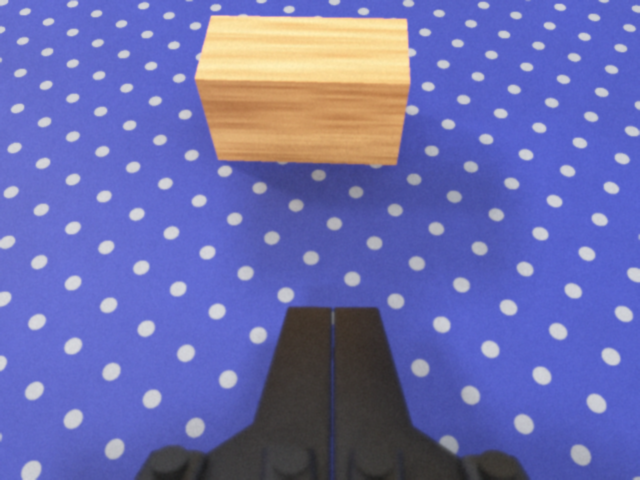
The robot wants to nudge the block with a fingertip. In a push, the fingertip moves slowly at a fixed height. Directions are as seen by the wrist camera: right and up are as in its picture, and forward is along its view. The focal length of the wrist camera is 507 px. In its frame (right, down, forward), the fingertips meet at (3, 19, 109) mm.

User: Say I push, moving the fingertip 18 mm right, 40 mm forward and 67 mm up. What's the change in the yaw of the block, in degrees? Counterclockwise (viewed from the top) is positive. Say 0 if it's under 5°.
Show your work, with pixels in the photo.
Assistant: The push goes from (332, 328) to (389, 76).
In the photo, it goes mostly up.
The center of mass is at (307, 93). Projected to the push's height, it's at (306, 70).
The push's line passes right of the center of mass.
Pushing up, right of the center of mass, turns it counterclockwise.
Answer: 23

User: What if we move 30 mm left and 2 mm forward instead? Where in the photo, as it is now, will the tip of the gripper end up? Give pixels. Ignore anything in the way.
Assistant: (195, 326)

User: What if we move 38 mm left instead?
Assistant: (155, 328)

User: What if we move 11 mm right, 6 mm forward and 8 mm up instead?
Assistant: (381, 288)

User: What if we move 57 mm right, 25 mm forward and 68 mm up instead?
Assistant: (545, 53)

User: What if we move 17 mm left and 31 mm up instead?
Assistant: (253, 185)
